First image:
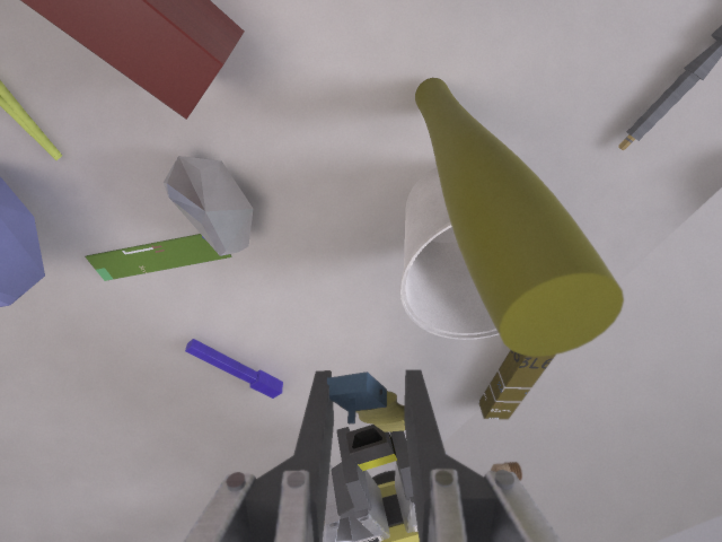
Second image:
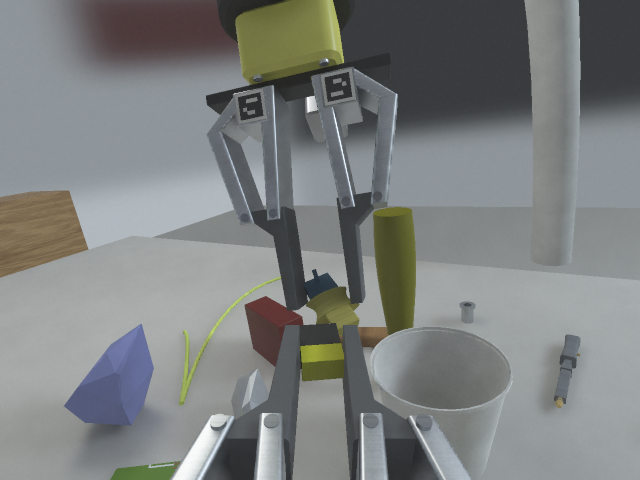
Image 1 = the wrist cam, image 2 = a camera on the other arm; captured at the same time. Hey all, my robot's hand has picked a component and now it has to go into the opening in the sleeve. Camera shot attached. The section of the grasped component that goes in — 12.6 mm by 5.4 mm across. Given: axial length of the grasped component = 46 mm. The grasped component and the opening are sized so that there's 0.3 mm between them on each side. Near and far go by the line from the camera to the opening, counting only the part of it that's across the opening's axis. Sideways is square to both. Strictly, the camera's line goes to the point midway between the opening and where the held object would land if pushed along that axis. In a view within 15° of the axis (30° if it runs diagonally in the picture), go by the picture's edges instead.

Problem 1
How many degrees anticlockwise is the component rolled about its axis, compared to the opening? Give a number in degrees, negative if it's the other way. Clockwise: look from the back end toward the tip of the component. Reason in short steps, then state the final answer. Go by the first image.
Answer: Across its tip, its midline runs from (398, 418) to (398, 431)
Matched to the opening, that would run from (397, 418) to (400, 430)
So it's rolled about 16° clockwise
Answer: -16
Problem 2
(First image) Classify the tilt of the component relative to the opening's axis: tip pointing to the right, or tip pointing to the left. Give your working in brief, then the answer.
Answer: Tip at (398, 424)
30 mm back along its center line: (366, 400)
If it were straight, that would be at (384, 394)
The difference has a component of 18.0 px to the left
At about 2.79 px/mm, that's 18.0 / 2.79 = 6.5 mm
Its back end leans asin(6.5 / 30) = 13° that way, so its tip points to the right
Answer: right
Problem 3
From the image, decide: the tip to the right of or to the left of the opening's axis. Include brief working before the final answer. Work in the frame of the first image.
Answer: Tip at (398, 424), opening at (366, 437)
Gap along the axis ≈ 1.6 mm
Pushed straight in, it lands at (399, 426)
Its miss has a component of 34.5 px to the right
Scale that way ≈ 2.43 px/mm
Offset = 34.5 / 2.43 = 14.2 mm
Answer: right
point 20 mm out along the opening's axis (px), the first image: (354, 419)
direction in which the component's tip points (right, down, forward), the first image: [0.44, 0.55, 0.71]
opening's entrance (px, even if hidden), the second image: (317, 332)
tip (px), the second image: (348, 329)
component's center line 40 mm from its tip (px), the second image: (319, 287)
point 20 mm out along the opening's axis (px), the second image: (313, 307)
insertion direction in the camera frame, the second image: [0.11, 0.40, -0.91]
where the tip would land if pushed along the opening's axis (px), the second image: (349, 331)
